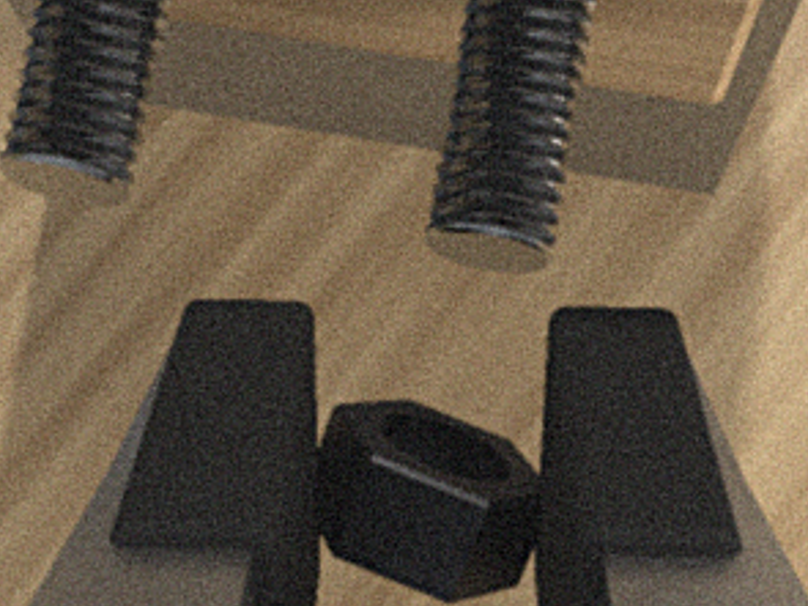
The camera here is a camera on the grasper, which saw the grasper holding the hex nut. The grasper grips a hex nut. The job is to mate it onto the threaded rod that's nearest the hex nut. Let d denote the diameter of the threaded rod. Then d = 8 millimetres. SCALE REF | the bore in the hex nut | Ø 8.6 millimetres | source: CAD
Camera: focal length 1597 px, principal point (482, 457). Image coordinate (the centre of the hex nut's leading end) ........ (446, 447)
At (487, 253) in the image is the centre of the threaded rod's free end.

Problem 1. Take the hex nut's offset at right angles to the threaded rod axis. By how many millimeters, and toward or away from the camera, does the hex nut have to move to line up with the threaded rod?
5 mm toward the camera.
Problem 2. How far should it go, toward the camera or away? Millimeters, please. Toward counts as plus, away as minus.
+5 mm
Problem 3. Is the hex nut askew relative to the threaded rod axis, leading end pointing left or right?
Right
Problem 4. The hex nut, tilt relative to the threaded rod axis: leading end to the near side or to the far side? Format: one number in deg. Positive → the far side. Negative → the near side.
-29
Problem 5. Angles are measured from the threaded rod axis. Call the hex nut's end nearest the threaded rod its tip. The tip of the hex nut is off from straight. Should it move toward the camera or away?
away
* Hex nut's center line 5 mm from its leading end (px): (418, 517)
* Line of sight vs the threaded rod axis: 73 degrees
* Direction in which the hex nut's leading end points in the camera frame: [0.36, -0.88, -0.32]
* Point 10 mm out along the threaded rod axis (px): (459, 417)
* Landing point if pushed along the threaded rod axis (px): (476, 276)
